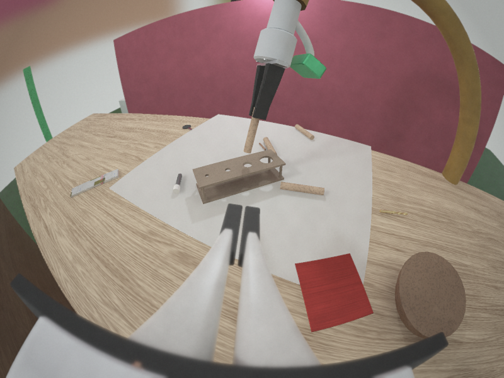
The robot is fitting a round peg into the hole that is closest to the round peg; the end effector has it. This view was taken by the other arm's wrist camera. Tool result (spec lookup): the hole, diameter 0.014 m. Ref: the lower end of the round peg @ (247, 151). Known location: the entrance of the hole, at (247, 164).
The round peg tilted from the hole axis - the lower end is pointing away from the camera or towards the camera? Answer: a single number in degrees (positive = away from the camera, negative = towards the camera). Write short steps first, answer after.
If it were straight, the round peg would be seen about 60° from end-on
It's seen about 75° from end-on
Its top leans 75 - 60 = 15° away from the camera, so its lower end points towards the camera
=> -15
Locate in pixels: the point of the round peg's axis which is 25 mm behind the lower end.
(250, 137)
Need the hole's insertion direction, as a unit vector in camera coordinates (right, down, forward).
[0.02, 0.76, 0.65]
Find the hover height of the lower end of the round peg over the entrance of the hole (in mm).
22.0
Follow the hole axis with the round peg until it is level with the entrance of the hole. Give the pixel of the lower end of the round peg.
(247, 163)
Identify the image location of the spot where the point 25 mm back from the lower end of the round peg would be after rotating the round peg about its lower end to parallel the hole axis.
(246, 138)
